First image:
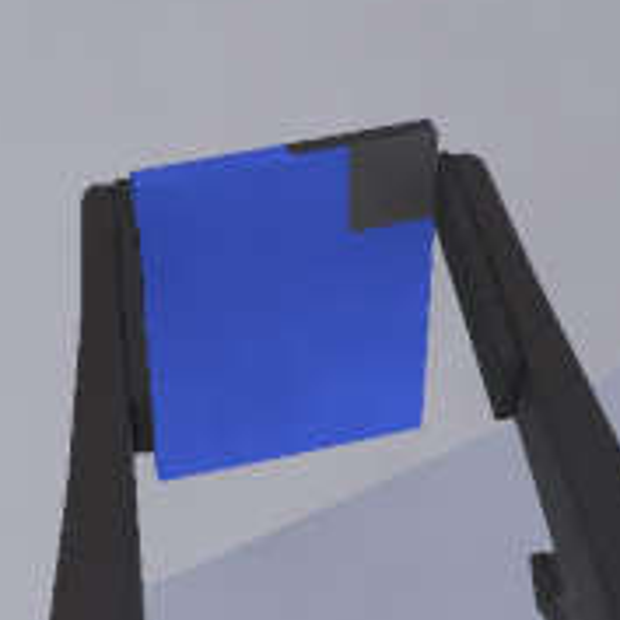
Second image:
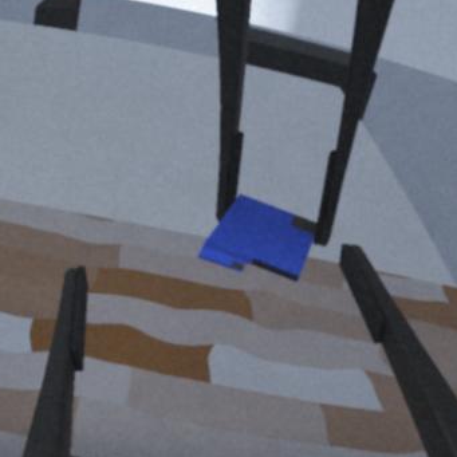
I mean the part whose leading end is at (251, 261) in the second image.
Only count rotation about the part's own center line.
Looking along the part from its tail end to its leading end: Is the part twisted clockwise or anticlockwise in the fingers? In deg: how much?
9° anticlockwise
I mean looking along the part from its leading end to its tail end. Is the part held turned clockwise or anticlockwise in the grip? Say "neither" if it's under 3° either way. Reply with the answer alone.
Clockwise
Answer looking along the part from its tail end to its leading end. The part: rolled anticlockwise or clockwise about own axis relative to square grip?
Anticlockwise
